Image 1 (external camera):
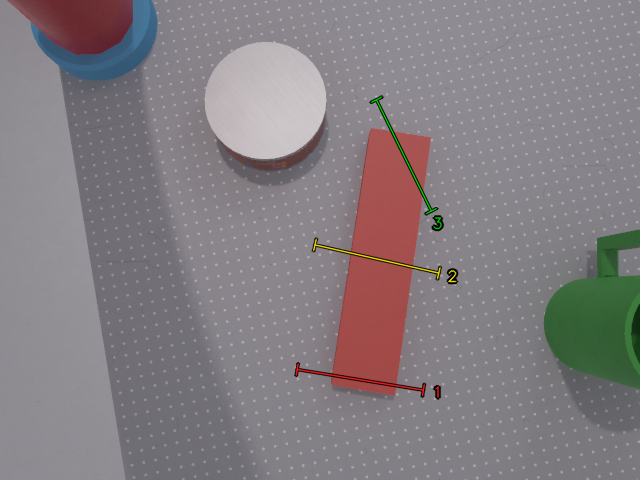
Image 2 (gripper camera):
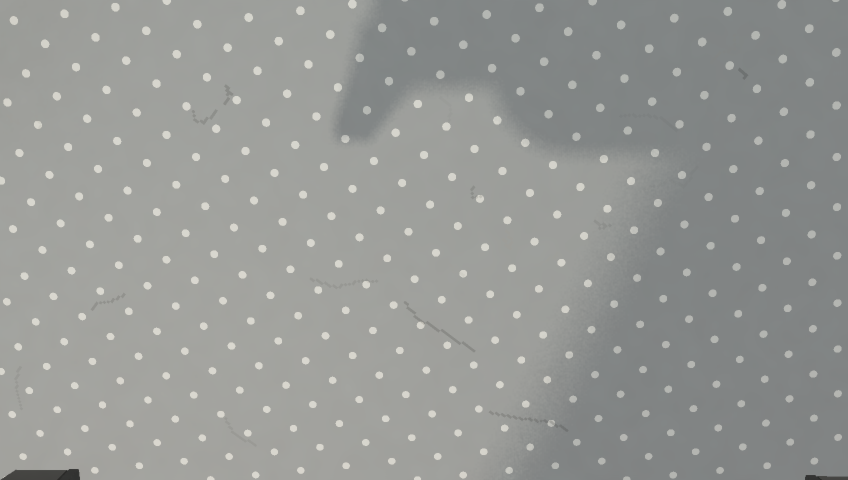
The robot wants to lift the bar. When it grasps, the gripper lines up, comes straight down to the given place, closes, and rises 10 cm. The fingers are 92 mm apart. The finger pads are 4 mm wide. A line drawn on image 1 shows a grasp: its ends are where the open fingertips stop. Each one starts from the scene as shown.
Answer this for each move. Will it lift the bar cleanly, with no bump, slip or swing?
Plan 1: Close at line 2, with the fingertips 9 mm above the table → Yes.
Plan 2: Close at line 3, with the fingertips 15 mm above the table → No.
